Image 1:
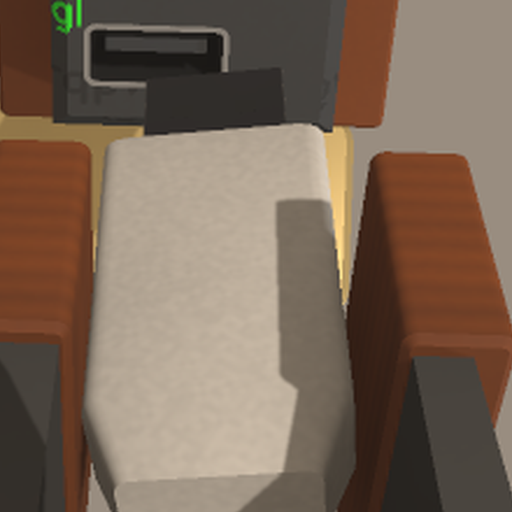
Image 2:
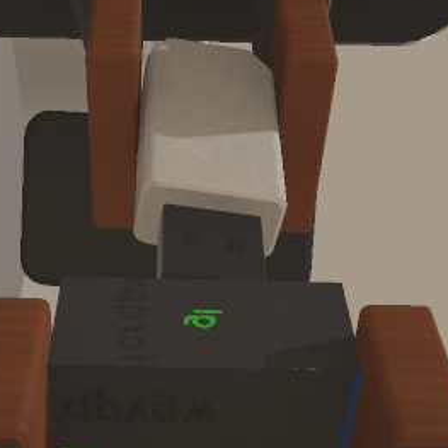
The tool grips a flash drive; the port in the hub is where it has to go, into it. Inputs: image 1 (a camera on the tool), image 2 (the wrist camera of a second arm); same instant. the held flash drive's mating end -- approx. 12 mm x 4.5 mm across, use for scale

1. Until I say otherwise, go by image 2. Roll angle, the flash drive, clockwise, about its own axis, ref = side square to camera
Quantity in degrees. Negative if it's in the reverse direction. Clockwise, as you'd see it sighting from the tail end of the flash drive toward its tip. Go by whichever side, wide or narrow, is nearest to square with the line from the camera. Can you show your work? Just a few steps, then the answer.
Across its tip, its midline runs from [159, 284] to [262, 297]
Square to the camera, that would run from [158, 293] to [264, 289]
So it's rolled about 12° counterclockwise
Final answer: -12
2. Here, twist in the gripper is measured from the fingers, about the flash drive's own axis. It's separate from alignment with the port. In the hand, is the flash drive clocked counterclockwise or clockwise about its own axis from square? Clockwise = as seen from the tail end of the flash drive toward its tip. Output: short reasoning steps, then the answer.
Across its tip, its midline runs from [159, 284] to [262, 297]
Square in the fingers, that would run from [158, 290] to [263, 292]
So it's rolled about 8° counterclockwise
Final answer: Counterclockwise
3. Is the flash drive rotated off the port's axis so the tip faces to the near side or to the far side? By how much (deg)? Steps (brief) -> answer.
Tip at [211, 291]
30 mm back along its center line: [206, 135]
If it were straight, that would be at [205, 170]
The difference has a component of 36.5 px to the near side
At about 6.95 px/mm, that's 36.5 / 6.95 = 5.3 mm
Its tail end leans asin(5.3 / 30) = 10° that way, so its tip points to the far side
Final answer: Far side, 10°
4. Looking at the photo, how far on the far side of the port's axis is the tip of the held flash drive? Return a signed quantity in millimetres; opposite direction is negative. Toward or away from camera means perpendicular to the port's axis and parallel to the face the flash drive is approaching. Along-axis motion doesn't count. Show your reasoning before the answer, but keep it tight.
Tip at [211, 291], port at [162, 334]
Gap along the axis ≈ 9.3 mm
Pushed straight in, it lands at [213, 339]
Its miss has a component of 6.1 px to the far side
Scale that way ≈ 7.67 px/mm
Offset = 6.1 / 7.67 = 0.8 mm
Final answer: 0.8
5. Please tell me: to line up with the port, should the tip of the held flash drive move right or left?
Left
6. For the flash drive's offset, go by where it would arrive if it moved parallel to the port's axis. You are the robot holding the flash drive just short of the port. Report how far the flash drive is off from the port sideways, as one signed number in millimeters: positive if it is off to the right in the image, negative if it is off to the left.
+5.4 mm
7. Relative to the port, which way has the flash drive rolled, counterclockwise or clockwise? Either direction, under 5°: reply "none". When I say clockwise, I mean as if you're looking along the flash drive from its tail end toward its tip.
Counterclockwise
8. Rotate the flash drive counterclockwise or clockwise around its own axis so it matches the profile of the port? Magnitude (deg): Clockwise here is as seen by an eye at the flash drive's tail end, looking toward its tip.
Clockwise, 8°
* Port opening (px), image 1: [156, 57]
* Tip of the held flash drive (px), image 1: [215, 93]
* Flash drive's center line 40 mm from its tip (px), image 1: [220, 428]
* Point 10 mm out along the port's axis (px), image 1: [153, 100]
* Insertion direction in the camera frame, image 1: [0.01, -0.55, 0.83]
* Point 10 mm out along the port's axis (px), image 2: [163, 283]
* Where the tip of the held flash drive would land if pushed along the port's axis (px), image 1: [213, 53]
